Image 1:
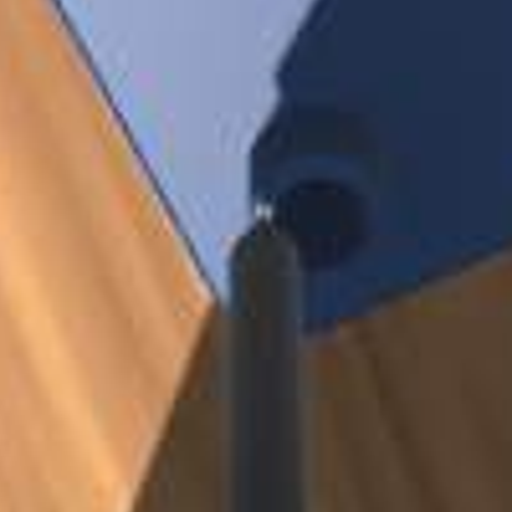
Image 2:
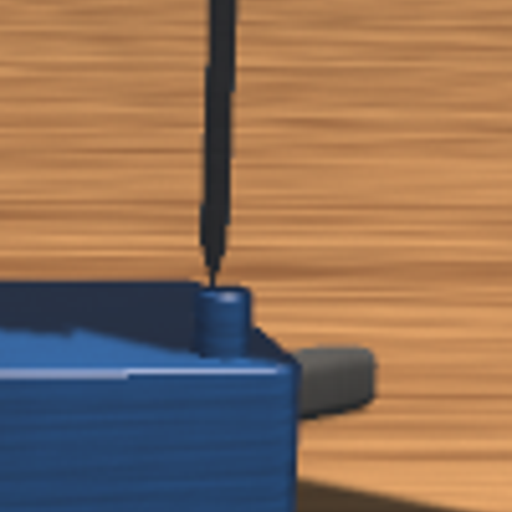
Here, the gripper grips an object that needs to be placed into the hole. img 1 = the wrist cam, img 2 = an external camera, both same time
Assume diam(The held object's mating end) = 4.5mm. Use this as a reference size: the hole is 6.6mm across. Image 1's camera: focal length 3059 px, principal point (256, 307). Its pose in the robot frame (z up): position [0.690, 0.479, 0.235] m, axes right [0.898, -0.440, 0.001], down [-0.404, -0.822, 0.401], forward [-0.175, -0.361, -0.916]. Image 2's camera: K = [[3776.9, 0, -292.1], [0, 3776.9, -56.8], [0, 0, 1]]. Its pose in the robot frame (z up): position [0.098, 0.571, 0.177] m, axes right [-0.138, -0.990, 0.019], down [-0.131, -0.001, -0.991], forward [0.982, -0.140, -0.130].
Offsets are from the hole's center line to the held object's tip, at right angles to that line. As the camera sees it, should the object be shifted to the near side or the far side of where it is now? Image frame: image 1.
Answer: the far side
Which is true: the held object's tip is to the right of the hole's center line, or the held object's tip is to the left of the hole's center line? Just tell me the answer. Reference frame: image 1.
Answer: Left
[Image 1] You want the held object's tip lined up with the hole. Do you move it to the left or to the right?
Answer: Right
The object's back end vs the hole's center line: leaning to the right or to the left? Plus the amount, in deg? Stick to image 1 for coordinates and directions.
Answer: 0 degrees
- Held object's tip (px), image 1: (263, 220)
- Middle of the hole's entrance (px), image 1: (320, 225)
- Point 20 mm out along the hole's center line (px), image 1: (327, 350)
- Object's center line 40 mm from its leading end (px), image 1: (266, 502)
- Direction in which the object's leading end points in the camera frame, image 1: [0.00, -0.40, 0.92]
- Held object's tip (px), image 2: (212, 283)
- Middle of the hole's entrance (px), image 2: (222, 289)
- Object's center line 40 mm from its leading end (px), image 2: (221, 29)
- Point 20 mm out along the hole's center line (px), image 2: (227, 163)
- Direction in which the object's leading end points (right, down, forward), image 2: [-0.02, 0.99, 0.13]
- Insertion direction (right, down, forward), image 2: [-0.02, 0.99, 0.13]
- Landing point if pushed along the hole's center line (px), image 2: (212, 293)
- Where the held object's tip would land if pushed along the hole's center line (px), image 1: (263, 211)
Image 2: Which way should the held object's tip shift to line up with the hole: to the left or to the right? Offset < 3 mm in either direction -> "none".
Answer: none
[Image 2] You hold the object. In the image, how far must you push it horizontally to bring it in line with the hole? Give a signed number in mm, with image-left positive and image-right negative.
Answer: -1.6 mm
